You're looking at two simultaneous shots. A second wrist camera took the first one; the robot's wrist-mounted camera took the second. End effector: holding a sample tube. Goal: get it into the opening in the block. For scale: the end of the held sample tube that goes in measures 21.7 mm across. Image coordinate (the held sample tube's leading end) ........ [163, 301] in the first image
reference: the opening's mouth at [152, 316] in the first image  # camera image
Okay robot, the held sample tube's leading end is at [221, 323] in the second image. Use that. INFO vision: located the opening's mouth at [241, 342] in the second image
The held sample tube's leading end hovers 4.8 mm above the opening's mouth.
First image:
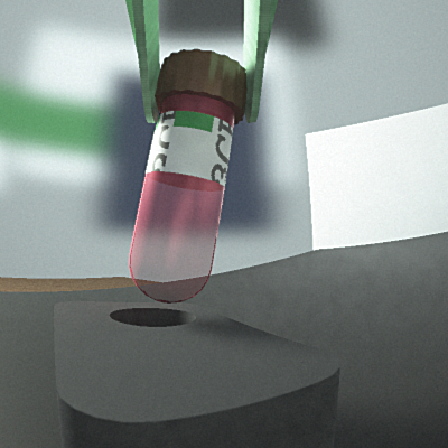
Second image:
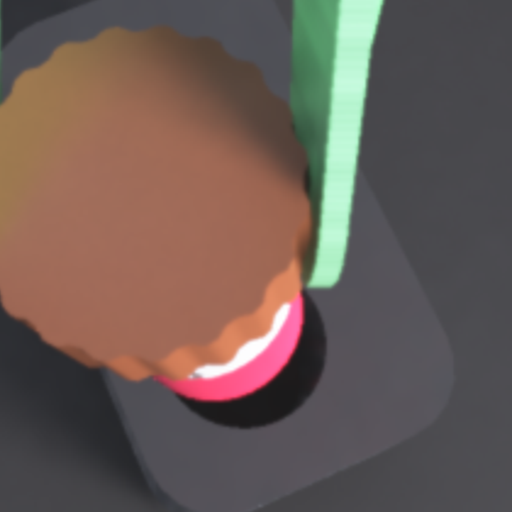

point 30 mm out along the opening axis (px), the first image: [153, 208]
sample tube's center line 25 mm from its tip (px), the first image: [179, 211]
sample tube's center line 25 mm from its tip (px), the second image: [198, 288]
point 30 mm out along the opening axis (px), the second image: [262, 294]
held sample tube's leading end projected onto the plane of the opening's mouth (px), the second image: [219, 330]
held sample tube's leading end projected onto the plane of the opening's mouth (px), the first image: [163, 318]

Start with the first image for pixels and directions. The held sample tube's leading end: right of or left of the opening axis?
right

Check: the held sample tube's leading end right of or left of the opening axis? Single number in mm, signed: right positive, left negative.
2.8

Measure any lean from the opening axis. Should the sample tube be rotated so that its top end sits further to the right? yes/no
no

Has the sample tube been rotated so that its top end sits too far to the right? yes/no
yes

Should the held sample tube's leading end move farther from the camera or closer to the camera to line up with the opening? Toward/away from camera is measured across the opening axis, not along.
farther

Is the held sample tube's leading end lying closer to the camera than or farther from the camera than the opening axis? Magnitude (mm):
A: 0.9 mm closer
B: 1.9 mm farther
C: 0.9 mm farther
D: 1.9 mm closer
D

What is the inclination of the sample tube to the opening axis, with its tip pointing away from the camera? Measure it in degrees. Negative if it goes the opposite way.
-1

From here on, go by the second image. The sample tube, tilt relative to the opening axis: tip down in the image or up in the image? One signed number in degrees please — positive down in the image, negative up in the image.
-2
